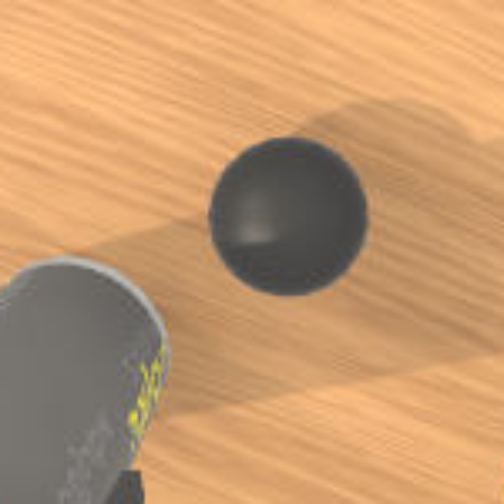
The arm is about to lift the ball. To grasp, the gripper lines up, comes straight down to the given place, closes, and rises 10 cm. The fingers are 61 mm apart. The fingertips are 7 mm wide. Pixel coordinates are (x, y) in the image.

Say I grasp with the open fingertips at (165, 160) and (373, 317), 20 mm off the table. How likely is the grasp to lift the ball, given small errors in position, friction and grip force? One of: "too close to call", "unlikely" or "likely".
likely
